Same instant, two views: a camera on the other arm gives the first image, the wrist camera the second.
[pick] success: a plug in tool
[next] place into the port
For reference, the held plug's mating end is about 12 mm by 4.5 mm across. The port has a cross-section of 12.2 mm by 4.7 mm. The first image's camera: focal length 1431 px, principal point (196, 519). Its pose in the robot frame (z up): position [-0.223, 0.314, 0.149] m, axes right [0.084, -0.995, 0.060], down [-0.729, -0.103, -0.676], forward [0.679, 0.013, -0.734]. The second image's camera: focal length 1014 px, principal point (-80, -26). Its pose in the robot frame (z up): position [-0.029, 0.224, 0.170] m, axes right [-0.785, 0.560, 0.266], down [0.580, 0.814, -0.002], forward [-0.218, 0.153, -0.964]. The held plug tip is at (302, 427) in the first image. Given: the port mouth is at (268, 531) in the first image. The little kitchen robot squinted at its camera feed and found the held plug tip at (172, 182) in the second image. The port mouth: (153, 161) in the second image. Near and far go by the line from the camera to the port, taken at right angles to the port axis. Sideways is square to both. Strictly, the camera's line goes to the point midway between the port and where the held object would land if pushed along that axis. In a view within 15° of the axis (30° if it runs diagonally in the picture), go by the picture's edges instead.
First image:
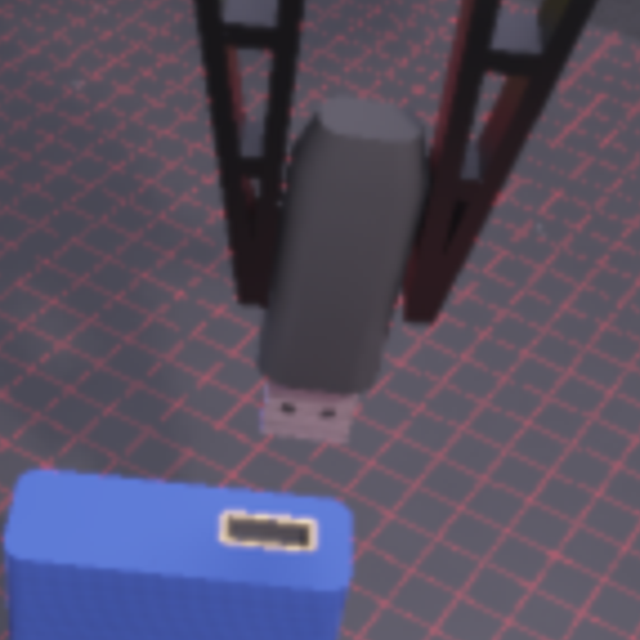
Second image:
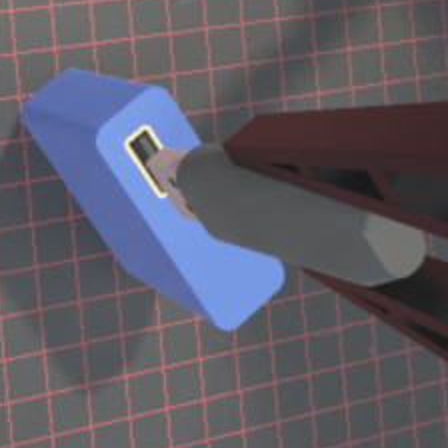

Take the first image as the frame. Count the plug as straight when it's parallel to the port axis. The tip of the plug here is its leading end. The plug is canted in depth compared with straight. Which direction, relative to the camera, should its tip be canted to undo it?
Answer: Toward the camera

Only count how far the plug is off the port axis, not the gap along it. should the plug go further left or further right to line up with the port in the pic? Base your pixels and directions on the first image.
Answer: further left

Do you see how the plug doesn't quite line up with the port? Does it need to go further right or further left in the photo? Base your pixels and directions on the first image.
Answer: It needs to go further left.

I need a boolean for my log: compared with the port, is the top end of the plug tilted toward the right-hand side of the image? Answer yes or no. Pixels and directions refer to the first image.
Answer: yes

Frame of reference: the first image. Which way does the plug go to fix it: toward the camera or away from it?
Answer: Toward the camera, 4.8 mm.

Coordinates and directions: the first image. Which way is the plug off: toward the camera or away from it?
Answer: Away from the camera, 4.8 mm.
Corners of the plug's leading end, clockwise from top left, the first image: (260, 409), (346, 421), (345, 445), (258, 433)
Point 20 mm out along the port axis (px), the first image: (283, 431)
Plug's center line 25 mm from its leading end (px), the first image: (332, 291)
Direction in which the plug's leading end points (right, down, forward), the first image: [-0.09, 0.62, 0.78]
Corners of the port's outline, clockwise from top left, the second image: (127, 143), (145, 128), (179, 179), (161, 195)
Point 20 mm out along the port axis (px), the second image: (211, 182)
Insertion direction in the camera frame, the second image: [-0.27, 0.00, 0.96]
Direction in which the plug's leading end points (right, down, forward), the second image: [-0.30, 0.07, 0.95]
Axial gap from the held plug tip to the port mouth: 16.6 mm
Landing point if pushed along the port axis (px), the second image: (127, 165)
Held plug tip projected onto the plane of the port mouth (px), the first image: (289, 510)
